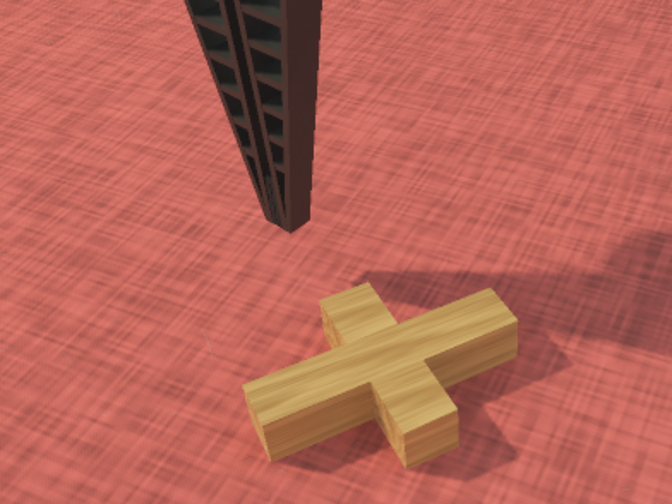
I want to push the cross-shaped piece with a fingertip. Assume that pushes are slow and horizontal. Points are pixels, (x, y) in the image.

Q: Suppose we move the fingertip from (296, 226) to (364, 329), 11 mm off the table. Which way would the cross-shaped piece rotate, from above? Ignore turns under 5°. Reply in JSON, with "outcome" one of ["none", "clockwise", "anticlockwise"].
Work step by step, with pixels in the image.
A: In the image, it goes mostly down.
The center of mass is at (386, 370).
The push's line passes through the center of mass.
Pushing down, through the center of mass, slides it with almost no turn.
Answer: {"outcome": "none"}
